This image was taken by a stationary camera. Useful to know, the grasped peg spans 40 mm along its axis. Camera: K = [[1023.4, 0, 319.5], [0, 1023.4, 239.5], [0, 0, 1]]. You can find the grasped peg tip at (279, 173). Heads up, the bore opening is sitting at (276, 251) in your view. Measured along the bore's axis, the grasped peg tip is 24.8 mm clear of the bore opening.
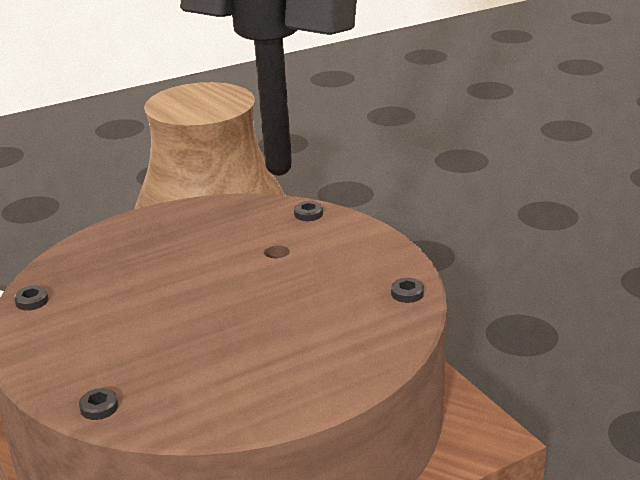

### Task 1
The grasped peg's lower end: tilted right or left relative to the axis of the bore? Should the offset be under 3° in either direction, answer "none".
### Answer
none
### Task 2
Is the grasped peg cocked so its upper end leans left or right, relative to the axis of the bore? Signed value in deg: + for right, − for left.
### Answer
-1
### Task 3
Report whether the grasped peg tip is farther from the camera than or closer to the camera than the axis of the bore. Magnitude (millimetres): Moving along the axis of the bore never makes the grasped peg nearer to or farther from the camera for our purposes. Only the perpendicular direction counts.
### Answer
13 mm closer
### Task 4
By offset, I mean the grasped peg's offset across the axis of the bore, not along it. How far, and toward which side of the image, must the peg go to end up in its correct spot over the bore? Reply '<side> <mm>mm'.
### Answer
left 2mm
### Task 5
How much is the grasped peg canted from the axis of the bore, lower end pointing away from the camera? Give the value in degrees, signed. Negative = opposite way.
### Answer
3
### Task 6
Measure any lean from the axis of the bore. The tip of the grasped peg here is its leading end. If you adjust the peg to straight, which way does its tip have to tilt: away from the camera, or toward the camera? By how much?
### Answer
Toward the camera, 3 degrees
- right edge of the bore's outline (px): (289, 250)
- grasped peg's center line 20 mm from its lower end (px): (271, 76)
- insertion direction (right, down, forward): [0.04, 0.86, 0.50]
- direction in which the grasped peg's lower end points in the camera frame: [0.05, 0.84, 0.55]
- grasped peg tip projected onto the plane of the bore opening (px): (286, 283)
